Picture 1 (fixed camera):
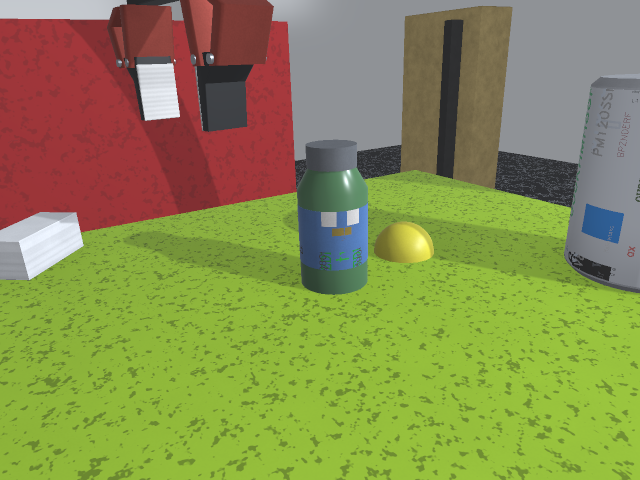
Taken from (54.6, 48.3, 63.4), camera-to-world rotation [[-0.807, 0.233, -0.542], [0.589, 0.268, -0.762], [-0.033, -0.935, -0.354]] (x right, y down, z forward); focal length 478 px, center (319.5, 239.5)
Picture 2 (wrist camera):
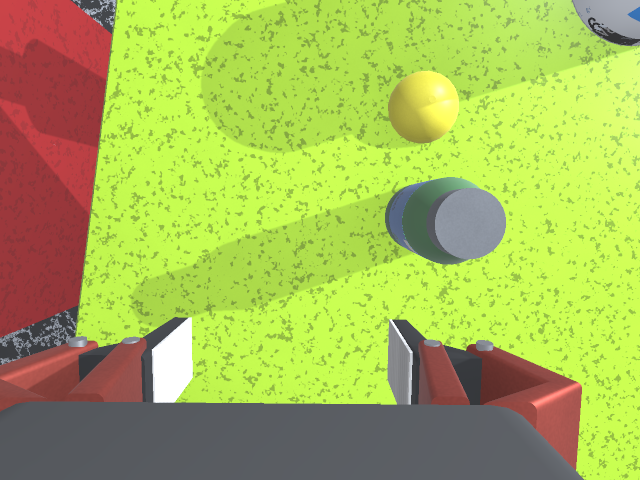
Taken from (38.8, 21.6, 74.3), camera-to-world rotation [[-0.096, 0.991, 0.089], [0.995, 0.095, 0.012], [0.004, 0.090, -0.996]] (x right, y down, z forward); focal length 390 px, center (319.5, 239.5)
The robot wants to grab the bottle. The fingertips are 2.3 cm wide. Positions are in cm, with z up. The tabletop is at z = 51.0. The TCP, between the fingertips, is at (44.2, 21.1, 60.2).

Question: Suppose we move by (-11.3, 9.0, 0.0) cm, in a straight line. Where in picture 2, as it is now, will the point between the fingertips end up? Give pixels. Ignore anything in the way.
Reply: (573, 61)

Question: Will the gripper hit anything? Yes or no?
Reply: No

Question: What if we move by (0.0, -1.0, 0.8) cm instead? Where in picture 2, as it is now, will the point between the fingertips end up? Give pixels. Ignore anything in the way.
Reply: (260, 354)

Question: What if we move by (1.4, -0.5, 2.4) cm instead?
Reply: (266, 418)
